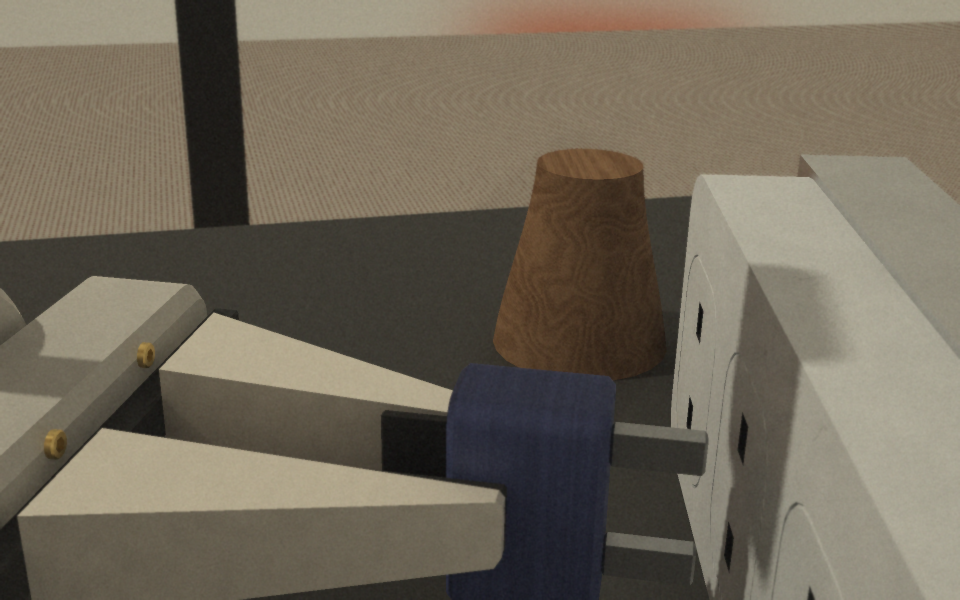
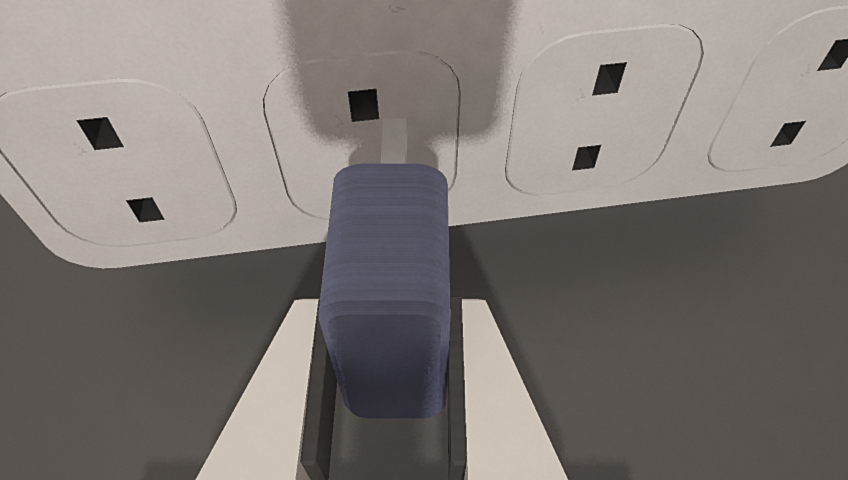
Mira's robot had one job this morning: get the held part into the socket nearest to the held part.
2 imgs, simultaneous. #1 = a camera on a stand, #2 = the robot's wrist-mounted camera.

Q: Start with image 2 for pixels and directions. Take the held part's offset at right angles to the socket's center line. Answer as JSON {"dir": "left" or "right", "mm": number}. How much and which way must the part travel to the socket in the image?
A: {"dir": "left", "mm": 5}

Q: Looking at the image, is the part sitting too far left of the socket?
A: No

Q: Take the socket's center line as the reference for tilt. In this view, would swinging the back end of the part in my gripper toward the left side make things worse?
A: Yes
